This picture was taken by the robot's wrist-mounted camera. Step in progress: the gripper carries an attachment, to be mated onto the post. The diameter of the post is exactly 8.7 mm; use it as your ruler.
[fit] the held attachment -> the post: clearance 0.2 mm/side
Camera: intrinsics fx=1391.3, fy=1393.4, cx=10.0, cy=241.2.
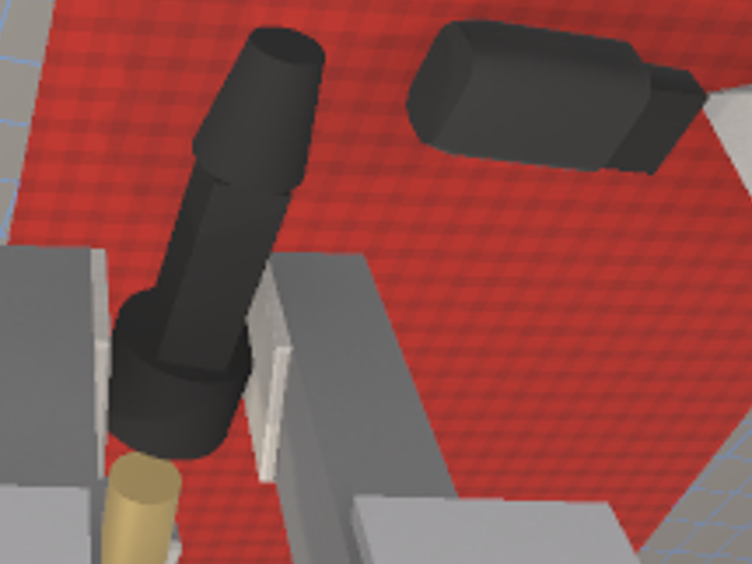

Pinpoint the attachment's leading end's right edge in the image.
[227, 430]
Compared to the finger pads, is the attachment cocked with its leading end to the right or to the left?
left
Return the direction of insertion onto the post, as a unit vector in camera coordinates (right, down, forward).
[-0.06, 0.80, 0.60]
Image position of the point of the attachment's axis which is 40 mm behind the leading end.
[260, 124]
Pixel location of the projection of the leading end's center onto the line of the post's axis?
[155, 419]
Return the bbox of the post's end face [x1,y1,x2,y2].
[109, 451, 181, 504]
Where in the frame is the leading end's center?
[160, 412]
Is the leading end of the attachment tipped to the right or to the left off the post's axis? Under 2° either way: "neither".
left
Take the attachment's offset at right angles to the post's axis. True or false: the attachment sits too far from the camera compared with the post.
True
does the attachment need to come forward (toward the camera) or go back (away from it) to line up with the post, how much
forward, 1.4 mm
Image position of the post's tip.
[145, 477]
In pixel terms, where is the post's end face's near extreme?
[141, 503]
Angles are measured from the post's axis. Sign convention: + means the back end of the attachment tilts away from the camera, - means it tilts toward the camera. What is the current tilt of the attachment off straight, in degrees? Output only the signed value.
+2
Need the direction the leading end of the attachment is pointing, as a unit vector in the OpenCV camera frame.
[-0.19, 0.79, 0.58]
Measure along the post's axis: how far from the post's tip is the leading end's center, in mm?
9.6 mm
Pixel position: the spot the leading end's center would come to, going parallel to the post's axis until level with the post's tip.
[150, 470]
